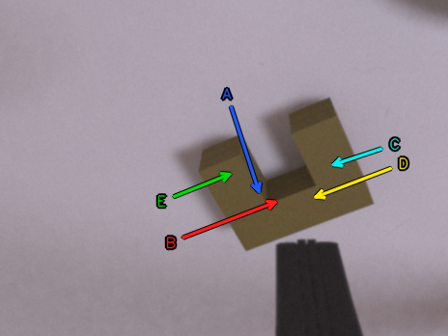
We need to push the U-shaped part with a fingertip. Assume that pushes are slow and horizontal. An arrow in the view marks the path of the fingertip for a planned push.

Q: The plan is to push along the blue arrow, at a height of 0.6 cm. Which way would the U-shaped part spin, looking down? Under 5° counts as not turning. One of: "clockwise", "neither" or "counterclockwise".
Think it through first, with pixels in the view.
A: The push goes from (231, 106) to (258, 191).
In the view, it goes mostly down.
The center of mass is at (289, 181). Projected to the push's height, it's at (288, 174).
The push's line passes left of the center of mass.
Pushing down, left of the center of mass, turns it counterclockwise.
Answer: counterclockwise
